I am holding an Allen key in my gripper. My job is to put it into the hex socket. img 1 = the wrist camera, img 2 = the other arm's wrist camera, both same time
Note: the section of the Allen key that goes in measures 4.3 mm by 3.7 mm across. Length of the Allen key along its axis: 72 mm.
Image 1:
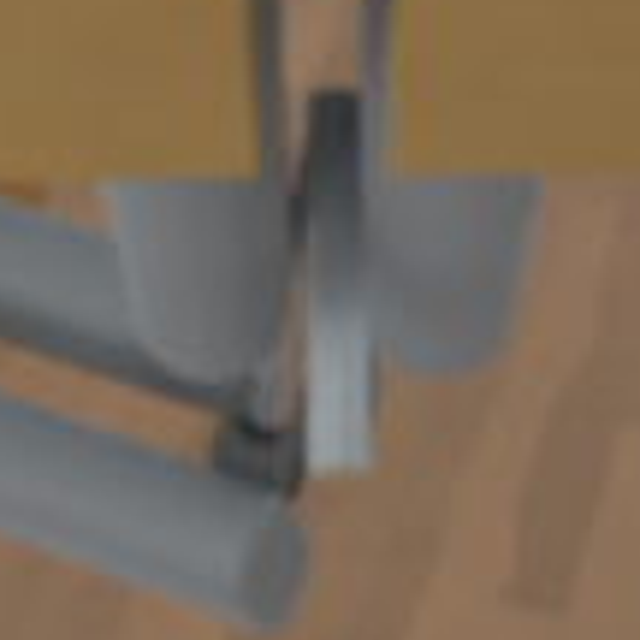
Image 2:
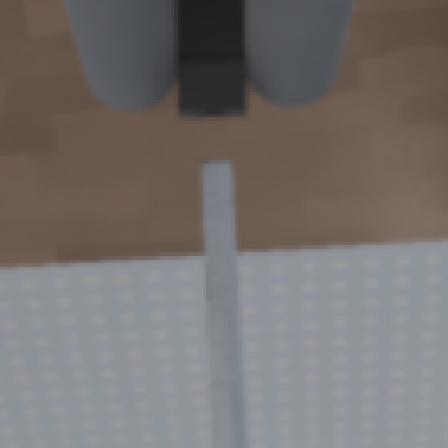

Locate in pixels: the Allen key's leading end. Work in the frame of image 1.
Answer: (271,410)
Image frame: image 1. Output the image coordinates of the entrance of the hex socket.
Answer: (260,422)
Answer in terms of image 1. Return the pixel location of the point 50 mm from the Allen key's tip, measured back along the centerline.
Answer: (311,230)
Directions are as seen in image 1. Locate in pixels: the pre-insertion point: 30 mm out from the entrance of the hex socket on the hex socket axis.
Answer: (250,327)
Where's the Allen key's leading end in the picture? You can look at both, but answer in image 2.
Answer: (215,160)
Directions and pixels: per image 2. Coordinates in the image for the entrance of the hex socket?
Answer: (212,114)
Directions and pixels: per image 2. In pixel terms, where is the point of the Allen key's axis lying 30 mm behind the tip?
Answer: (228,406)
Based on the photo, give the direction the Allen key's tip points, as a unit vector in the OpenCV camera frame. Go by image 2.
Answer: [-0.05, -0.99, 0.12]
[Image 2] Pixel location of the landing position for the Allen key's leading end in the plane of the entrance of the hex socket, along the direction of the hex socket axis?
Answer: (214,115)
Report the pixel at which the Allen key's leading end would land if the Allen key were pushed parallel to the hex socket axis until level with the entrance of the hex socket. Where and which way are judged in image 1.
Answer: (273,426)
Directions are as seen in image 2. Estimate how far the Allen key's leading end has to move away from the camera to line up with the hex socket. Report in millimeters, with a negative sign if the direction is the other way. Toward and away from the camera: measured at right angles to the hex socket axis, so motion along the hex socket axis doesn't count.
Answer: -1.3
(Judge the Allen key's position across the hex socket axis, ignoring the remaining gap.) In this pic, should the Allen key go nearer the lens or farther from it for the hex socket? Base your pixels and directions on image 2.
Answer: Nearer
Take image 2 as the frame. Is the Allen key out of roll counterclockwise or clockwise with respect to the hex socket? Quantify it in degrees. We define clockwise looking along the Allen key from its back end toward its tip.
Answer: Hard to tell from this view: somewhere between 11 deg counterclockwise and 44 deg counterclockwise. I'd look again from closer, or from another side.
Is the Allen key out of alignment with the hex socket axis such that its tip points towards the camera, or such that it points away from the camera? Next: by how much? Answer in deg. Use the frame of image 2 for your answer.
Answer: Towards, 5 deg
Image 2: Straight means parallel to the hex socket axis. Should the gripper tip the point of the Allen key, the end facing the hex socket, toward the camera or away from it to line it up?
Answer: Away from it
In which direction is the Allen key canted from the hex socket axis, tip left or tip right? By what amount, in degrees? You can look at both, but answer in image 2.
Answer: Left, 2 deg
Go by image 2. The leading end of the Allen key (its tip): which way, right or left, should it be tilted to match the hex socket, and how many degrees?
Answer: Right, 2°
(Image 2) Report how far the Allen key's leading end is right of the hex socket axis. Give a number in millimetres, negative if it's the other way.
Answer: 0.2
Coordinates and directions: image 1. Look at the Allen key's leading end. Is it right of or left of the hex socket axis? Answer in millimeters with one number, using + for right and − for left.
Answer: 1.3
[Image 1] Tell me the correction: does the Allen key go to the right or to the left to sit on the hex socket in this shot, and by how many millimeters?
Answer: To the left, 1.3 millimeters
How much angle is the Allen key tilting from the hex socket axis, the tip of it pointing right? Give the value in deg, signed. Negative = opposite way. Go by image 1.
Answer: -5
